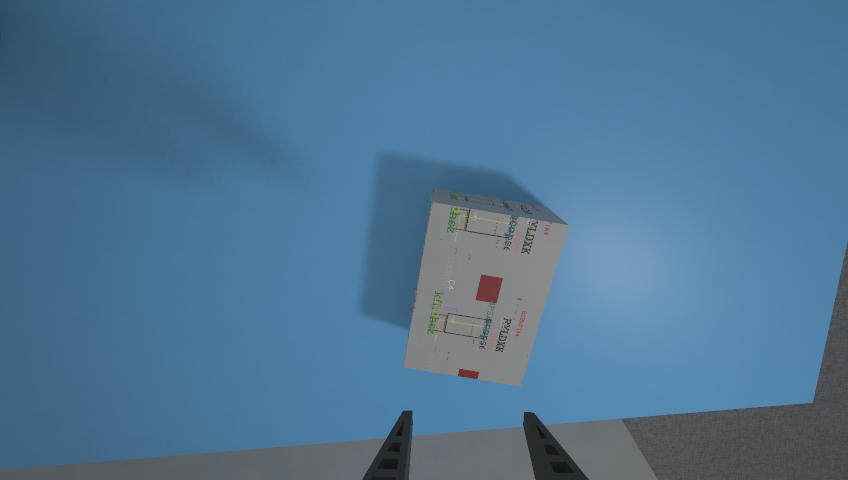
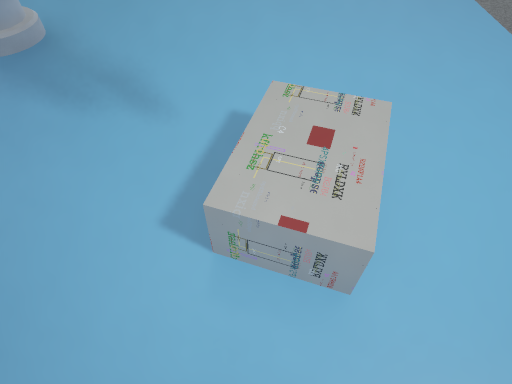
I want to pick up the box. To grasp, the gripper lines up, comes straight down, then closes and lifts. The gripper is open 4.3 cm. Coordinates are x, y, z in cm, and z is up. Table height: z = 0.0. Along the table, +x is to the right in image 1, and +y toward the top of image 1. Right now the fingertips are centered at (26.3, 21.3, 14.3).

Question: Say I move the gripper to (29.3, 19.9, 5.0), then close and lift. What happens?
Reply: The fingers miss it, and close on air.

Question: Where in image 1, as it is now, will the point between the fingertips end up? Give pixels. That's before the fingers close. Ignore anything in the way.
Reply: (503, 325)

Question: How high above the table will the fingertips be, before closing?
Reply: 5.0 cm

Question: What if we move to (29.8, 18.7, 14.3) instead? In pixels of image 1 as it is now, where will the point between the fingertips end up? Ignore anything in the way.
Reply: (550, 470)

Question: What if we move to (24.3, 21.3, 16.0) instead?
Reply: (413, 455)

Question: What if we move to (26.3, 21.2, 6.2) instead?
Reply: (457, 314)

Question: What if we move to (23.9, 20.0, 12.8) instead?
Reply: (408, 414)

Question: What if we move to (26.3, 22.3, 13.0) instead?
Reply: (466, 374)

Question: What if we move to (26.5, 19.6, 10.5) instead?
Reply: (464, 386)
